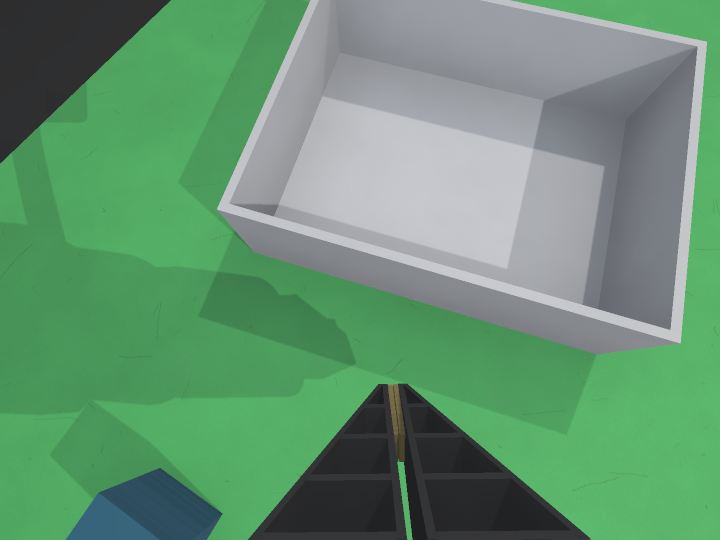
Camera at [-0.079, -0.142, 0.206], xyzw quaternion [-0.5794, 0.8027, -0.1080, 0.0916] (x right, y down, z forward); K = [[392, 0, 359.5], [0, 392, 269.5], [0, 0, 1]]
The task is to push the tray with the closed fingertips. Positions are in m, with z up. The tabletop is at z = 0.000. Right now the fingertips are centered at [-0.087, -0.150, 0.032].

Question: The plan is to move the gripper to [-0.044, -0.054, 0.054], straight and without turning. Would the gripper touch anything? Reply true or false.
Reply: false

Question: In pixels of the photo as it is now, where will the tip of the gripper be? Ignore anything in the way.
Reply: [120, 368]

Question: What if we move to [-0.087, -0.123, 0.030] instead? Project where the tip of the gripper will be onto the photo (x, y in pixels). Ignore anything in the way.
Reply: [332, 417]

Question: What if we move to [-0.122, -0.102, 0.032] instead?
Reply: [307, 524]

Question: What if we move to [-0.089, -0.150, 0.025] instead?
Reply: [393, 401]

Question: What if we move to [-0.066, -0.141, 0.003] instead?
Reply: [358, 359]

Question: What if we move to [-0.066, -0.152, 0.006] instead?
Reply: [378, 351]

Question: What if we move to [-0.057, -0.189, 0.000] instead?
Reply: [439, 314]

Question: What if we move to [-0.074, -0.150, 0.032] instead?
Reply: [382, 366]
